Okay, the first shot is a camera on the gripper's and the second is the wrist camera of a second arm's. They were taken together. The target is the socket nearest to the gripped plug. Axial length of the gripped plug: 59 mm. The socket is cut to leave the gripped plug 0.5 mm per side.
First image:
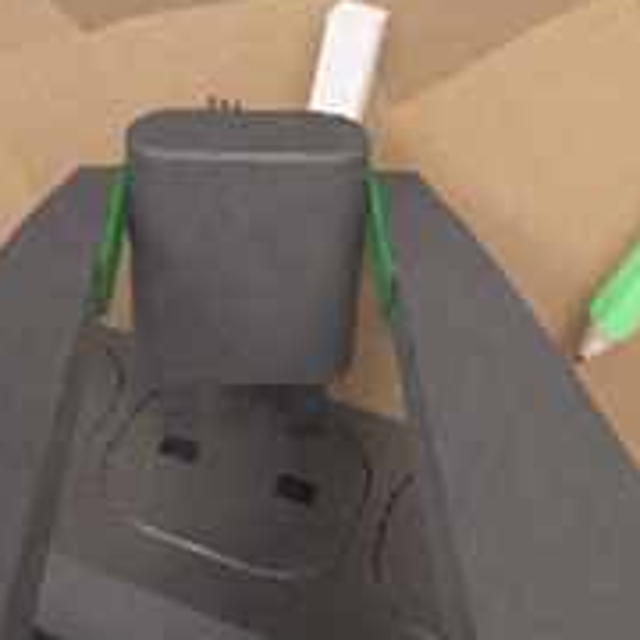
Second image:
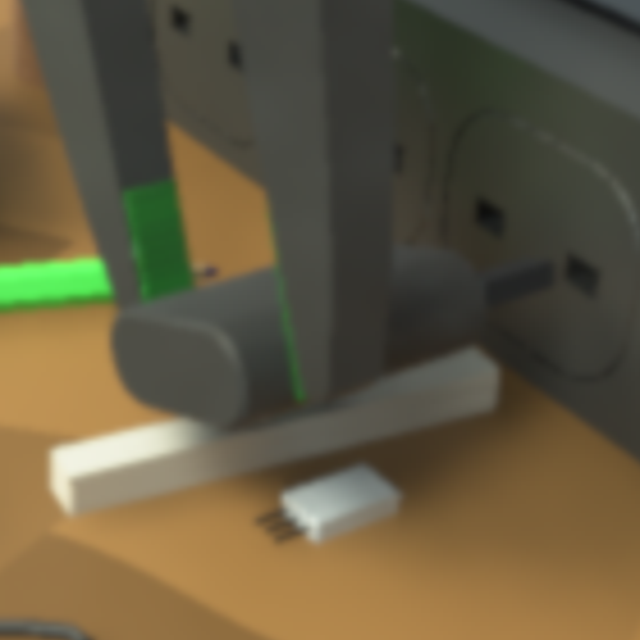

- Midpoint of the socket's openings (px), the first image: (237, 468)
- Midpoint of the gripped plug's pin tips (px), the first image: (242, 429)
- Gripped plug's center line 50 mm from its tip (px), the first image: (247, 182)
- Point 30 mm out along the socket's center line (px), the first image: (247, 333)
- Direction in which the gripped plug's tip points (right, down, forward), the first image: [-0.02, 0.91, 0.42]
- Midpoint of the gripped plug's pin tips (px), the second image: (493, 265)
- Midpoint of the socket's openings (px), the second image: (534, 245)
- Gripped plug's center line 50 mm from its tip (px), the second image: (224, 352)
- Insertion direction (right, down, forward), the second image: [0.89, -0.29, 0.35]
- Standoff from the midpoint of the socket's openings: 8 mm
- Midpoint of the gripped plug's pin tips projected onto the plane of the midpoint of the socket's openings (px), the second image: (533, 254)
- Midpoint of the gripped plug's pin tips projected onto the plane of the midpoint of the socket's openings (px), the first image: (240, 462)
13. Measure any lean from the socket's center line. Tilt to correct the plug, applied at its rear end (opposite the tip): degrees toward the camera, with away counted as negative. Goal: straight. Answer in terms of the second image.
-2°
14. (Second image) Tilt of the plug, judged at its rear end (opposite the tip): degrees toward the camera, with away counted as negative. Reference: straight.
2°
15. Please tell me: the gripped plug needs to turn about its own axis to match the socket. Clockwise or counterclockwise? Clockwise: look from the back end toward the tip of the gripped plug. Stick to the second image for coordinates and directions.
Clockwise
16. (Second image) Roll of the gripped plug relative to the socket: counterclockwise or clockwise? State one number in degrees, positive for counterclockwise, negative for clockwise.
21
